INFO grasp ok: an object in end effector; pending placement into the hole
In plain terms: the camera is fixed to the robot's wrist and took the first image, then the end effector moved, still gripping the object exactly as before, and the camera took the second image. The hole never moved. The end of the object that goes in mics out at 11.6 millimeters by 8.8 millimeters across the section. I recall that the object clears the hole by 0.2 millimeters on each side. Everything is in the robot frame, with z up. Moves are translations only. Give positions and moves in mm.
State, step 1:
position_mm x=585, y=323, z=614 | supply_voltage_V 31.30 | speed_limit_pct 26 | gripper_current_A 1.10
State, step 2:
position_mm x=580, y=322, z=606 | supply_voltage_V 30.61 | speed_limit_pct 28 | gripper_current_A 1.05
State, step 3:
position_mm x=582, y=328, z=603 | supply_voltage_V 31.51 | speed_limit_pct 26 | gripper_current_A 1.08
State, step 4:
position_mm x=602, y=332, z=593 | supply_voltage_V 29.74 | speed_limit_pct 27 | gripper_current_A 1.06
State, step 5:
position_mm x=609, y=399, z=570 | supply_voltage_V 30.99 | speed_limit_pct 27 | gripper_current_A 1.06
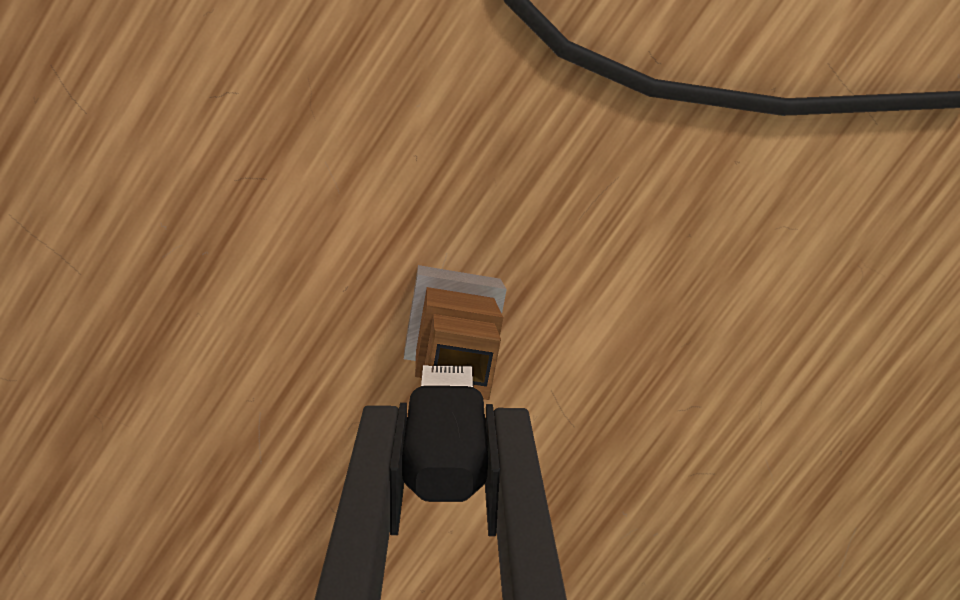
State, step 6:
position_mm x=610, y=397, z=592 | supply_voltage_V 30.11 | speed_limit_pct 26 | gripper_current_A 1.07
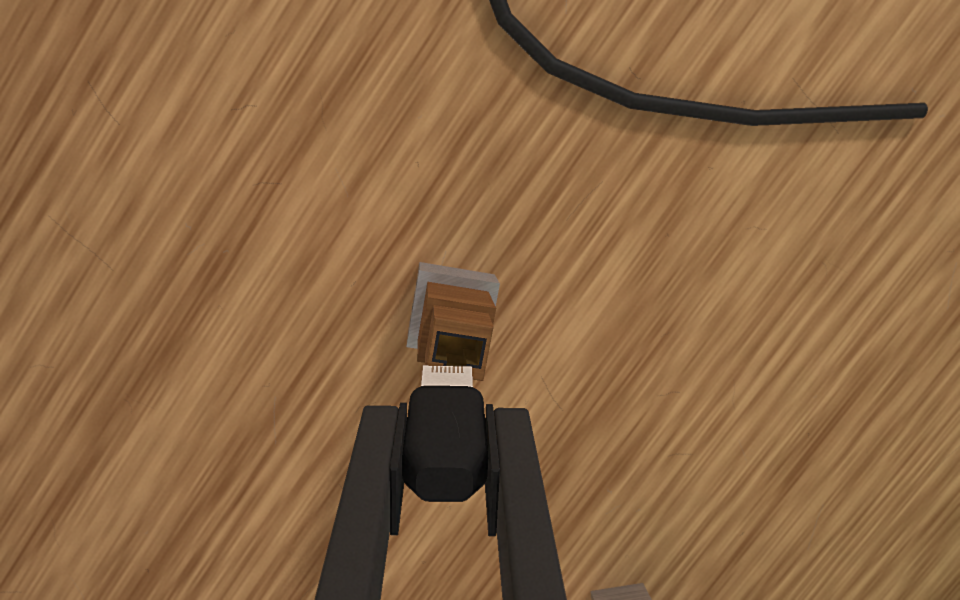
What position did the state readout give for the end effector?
x=610, y=397, z=592
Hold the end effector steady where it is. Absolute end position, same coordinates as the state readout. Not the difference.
x=610, y=397, z=592
